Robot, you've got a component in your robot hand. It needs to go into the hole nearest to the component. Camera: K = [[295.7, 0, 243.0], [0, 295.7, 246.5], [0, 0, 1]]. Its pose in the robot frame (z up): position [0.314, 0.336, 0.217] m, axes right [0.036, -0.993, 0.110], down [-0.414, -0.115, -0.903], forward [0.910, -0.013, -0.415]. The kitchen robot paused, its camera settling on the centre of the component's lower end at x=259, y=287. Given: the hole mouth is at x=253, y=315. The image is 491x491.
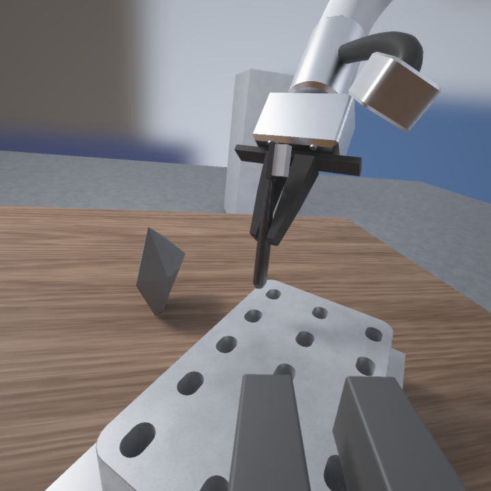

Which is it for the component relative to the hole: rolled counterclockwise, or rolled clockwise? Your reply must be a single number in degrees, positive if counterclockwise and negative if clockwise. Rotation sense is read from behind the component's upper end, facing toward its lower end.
-1
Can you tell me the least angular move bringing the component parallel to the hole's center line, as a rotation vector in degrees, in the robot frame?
[1, -14, 0]
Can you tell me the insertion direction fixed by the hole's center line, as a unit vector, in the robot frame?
[0.00, 0.00, -1.00]
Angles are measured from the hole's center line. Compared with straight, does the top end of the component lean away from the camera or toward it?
away
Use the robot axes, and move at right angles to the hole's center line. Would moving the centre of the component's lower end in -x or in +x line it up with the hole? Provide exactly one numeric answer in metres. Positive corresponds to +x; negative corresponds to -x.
-0.0021
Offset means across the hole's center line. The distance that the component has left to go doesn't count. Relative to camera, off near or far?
Far
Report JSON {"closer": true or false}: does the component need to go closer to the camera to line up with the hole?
{"closer": true}
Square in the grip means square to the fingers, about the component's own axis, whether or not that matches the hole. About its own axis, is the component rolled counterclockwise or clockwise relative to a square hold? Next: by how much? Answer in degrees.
clockwise, 1°
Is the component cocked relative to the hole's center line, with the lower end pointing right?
yes
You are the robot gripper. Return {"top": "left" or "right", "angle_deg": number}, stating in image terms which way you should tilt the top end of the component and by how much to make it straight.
{"top": "right", "angle_deg": 2}
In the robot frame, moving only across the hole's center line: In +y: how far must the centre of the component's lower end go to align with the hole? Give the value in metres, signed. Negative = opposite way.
+0.0013
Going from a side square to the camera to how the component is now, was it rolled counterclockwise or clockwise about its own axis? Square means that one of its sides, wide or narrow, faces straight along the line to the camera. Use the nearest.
clockwise
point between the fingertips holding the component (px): x=263, y=240
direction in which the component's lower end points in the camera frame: [-0.10, 0.98, 0.19]
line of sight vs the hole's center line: 53°
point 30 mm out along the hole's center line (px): x=258, y=283
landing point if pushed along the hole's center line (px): x=254, y=314
